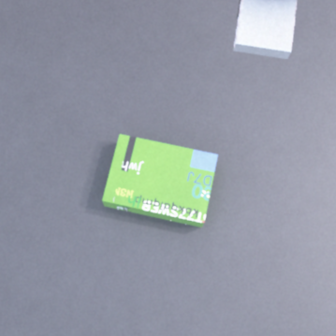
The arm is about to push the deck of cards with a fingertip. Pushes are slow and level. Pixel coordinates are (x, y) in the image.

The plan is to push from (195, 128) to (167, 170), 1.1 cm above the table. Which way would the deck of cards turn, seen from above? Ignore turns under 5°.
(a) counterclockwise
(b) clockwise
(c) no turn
c
